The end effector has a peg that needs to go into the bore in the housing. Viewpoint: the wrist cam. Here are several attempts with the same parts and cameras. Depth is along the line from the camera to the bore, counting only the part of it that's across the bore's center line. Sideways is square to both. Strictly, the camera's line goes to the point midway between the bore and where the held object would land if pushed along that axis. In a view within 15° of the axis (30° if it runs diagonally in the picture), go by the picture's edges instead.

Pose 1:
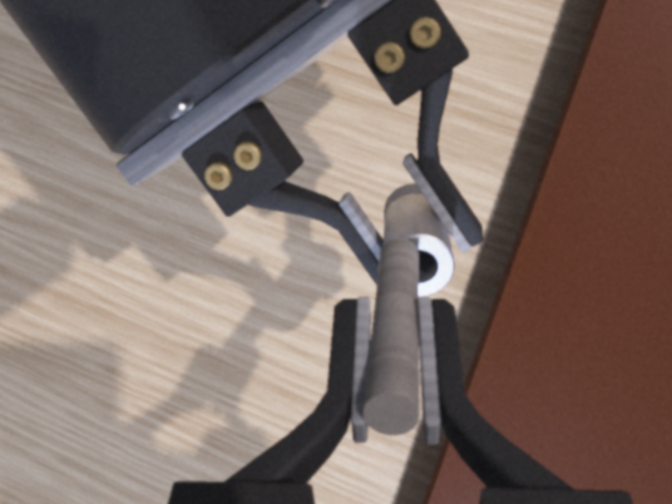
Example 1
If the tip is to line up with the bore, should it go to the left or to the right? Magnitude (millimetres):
right, 3.7 mm
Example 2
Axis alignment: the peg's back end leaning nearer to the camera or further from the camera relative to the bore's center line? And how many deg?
0°
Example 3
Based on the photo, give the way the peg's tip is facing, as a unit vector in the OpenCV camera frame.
[0.10, -0.41, 0.91]

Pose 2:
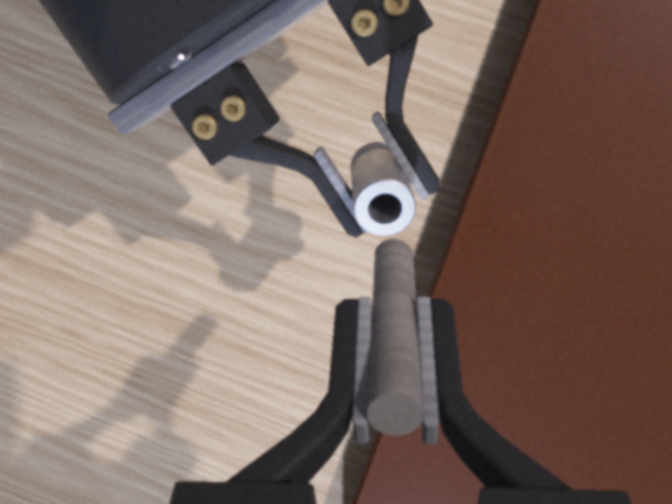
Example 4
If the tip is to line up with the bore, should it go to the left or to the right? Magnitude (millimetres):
0.0 mm
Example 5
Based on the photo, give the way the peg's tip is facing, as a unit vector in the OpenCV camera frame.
[0.06, -0.40, 0.91]

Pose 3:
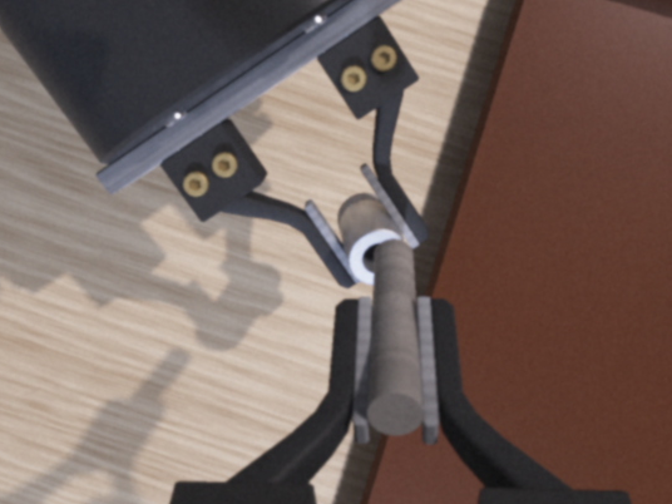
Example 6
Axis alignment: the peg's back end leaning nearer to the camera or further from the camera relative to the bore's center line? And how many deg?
further, 1°
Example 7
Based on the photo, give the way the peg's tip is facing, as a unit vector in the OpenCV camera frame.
[0.06, -0.40, 0.91]

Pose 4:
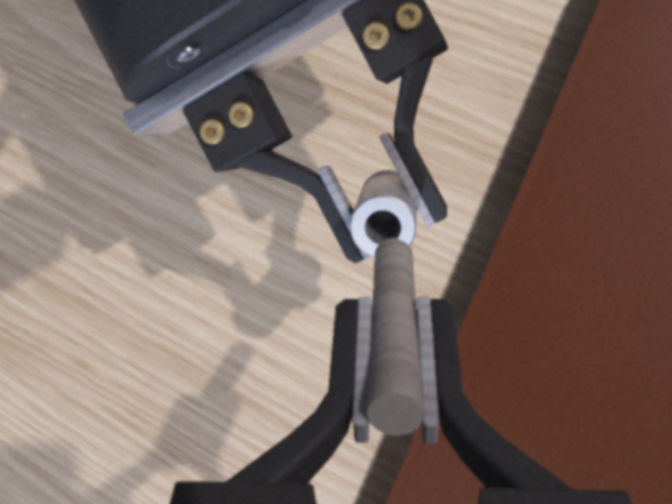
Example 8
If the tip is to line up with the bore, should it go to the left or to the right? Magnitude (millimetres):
left, 3.0 mm
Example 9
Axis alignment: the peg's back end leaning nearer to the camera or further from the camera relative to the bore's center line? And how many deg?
further, 10°
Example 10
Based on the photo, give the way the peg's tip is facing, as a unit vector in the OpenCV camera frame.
[0.06, -0.40, 0.91]

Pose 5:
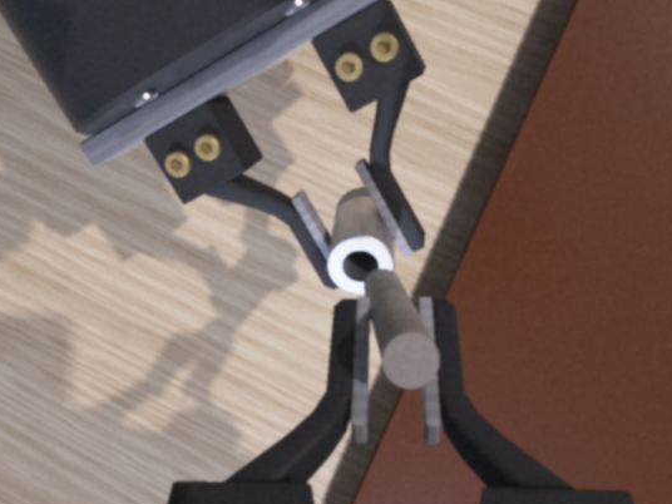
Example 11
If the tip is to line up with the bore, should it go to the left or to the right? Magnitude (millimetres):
left, 4.6 mm
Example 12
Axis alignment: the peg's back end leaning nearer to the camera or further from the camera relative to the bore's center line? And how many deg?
nearer, 21°
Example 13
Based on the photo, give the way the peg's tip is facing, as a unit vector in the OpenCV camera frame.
[-0.04, -0.06, 1.00]

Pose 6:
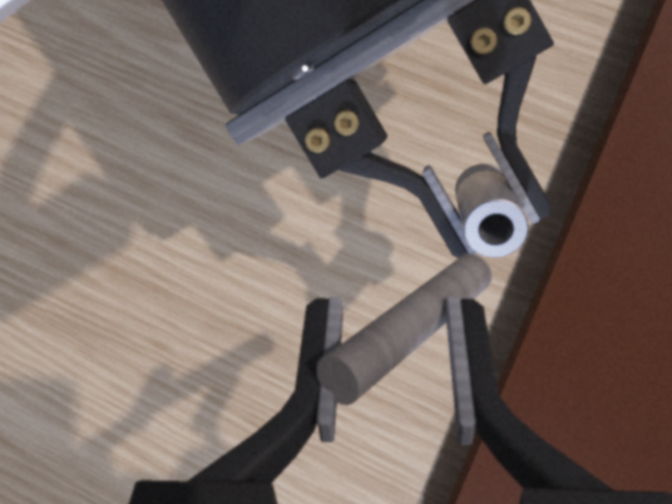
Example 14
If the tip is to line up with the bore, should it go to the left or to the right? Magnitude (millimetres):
right, 6.6 mm
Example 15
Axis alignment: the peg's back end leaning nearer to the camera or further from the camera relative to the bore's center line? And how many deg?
nearer, 13°
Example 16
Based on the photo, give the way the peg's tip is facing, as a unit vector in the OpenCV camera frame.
[0.61, -0.25, 0.75]

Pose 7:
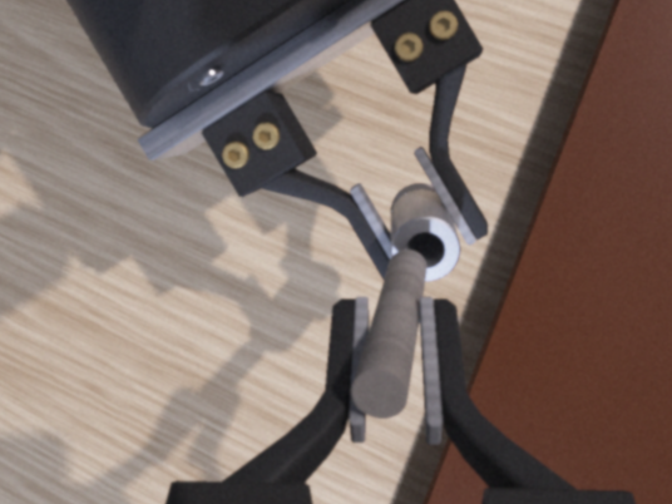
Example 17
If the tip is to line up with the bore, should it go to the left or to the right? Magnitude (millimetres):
right, 3.8 mm
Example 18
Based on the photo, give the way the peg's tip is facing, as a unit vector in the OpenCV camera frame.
[0.18, -0.27, 0.95]

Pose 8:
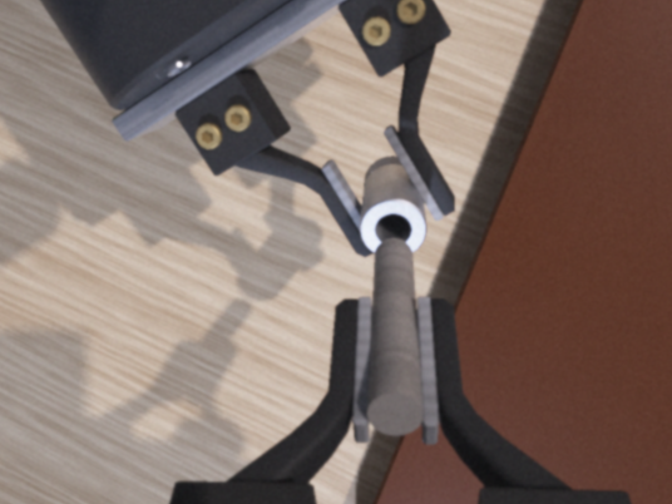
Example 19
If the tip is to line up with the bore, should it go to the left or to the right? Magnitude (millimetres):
0.0 mm
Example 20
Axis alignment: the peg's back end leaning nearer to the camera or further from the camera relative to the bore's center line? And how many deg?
0°
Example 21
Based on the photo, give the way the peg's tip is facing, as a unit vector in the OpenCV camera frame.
[0.06, -0.40, 0.91]
